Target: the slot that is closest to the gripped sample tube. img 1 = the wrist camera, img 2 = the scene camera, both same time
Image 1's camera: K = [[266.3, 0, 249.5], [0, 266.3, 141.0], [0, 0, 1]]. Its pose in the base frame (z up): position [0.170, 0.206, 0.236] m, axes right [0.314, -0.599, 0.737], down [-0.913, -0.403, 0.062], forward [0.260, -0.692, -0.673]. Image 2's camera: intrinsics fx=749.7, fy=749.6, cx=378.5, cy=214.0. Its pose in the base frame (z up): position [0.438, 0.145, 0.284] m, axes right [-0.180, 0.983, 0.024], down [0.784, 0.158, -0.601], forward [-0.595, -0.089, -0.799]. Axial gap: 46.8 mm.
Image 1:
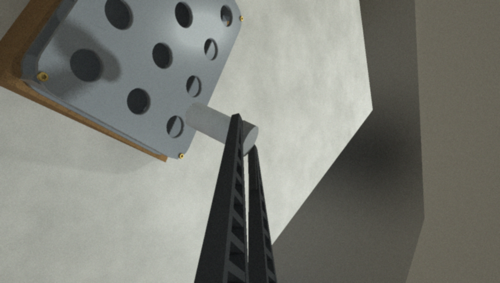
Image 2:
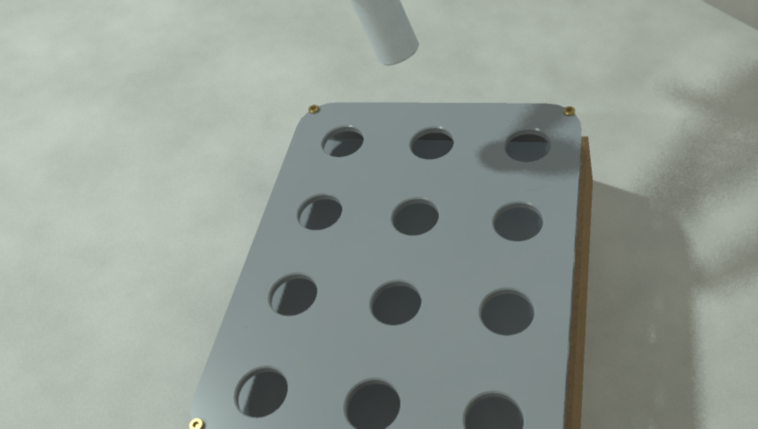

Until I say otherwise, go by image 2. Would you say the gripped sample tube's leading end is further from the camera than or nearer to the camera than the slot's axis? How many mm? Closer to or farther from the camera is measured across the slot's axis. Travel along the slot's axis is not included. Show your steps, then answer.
Image 2: tip at [399, 54], slot at [432, 142]
Image 1: tip at [192, 113], slot at [139, 101]
Let g be the gap along the axis, d the offset away from image 2's camera, and s the offset to the right in image 2
s ≈ -5.7 mm
In image 2 it looks 35.1 mm out along the axis: 0.71 g + 0.71 d + 0.01 s = 35.1
In image 1 it looks 3.6 mm across the axis (down is positive): 0.99 d - 0.13 s = 3.6
Solving: g = 46.6 mm, d = 2.9 mm
Final answer: further, 2.9 mm
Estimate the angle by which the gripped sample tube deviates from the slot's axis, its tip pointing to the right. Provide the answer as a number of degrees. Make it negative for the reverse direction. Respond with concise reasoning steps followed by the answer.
Tip at [399, 54]
20 mm back along its center line: [378, 7]
If it were straight, that would be at [390, 10]
The difference has a component of 11.7 px to the left
At about 2.76 px/mm, that's 11.7 / 2.76 = 4.2 mm
Its rear end leans asin(4.2 / 20) = 12° that way, so its tip points to the right
Final answer: +12
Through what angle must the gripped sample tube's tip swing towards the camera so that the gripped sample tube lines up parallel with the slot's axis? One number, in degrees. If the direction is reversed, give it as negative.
-15
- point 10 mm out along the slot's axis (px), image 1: [148, 102]
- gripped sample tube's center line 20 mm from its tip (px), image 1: [218, 126]
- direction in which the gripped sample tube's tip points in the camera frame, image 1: [-0.86, -0.42, 0.30]
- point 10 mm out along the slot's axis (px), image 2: [428, 125]
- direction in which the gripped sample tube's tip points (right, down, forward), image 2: [0.41, 0.74, 0.53]
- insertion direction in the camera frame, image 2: [0.19, 0.63, 0.76]
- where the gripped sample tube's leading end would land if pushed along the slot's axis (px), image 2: [417, 140]
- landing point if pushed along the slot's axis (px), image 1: [145, 107]
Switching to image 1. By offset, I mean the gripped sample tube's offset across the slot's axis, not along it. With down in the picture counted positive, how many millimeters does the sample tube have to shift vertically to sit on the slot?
-3.5 mm
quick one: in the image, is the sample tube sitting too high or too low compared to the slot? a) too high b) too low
b
